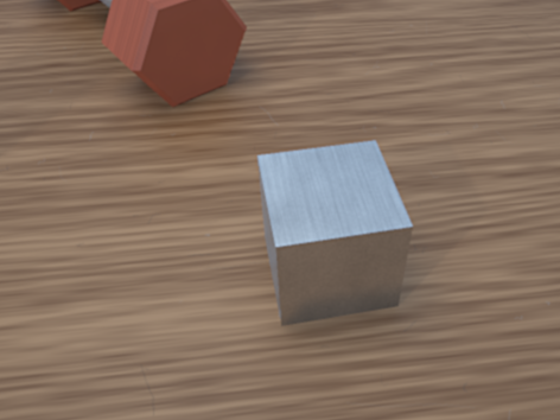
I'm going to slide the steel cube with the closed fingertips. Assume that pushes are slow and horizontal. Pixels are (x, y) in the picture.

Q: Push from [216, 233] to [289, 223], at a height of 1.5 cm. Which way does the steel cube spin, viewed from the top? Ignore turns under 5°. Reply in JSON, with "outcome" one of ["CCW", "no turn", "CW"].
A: {"outcome": "CW"}
